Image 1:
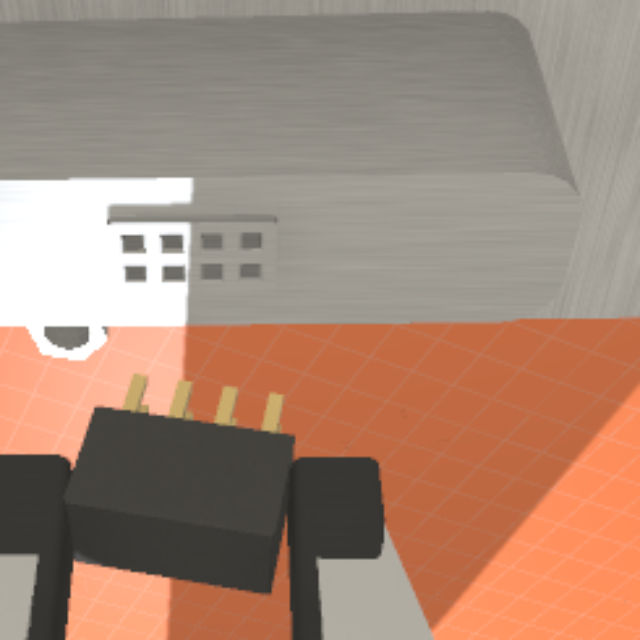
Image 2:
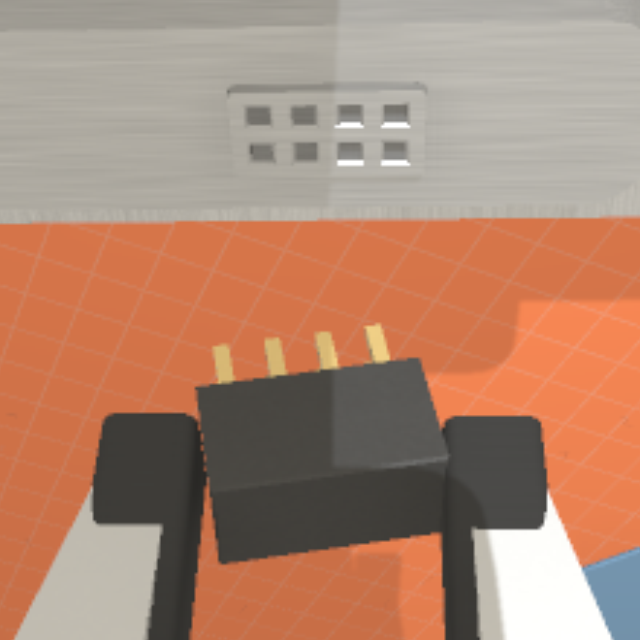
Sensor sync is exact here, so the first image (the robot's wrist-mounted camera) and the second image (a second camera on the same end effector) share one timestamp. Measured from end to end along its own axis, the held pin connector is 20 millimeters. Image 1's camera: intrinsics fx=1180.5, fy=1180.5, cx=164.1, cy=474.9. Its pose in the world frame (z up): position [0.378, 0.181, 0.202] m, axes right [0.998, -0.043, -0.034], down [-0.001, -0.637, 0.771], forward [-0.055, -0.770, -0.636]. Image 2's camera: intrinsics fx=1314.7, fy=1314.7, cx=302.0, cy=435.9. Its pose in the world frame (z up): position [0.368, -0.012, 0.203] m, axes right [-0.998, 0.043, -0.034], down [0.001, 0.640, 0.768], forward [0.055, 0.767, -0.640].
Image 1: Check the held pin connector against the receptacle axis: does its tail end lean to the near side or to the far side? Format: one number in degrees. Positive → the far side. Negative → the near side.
2
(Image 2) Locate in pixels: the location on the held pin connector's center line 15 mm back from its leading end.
(322, 471)
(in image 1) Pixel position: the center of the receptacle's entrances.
(192, 258)
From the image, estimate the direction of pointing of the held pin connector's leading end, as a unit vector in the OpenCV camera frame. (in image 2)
[-0.15, -0.74, 0.66]
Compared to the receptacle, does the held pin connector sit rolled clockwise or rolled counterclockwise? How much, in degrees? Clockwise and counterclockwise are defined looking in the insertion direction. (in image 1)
1 degree clockwise
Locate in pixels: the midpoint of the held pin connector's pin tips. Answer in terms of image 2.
(298, 358)
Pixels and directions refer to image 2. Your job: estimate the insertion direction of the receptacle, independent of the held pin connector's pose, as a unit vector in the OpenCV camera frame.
[0.03, -0.77, 0.64]
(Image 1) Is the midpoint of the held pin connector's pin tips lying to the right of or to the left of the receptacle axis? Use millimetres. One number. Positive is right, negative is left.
2
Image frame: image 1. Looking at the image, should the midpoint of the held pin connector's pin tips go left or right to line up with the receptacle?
left
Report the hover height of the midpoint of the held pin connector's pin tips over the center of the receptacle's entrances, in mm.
30
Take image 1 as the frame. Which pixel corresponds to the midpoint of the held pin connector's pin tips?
(207, 403)
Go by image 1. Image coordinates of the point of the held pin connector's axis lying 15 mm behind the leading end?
(179, 510)
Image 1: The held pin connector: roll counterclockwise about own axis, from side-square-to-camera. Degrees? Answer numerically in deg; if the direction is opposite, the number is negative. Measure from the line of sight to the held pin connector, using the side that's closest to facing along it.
10
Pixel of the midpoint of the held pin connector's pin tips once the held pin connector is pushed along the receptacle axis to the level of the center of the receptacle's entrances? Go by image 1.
(210, 230)
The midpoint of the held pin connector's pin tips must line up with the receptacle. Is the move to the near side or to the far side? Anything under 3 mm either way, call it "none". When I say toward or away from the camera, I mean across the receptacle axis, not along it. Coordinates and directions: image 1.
far side
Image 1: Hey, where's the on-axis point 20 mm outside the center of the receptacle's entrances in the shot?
(189, 367)
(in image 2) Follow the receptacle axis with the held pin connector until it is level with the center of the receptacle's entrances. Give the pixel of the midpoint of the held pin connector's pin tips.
(307, 167)
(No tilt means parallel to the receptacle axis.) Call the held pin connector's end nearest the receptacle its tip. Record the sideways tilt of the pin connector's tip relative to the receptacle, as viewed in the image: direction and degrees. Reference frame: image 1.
Right, 11°
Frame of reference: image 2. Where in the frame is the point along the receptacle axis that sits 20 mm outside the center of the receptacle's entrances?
(323, 256)
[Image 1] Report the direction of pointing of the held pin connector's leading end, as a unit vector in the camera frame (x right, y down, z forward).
[0.22, -0.77, 0.59]
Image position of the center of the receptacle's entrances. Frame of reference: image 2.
(327, 135)
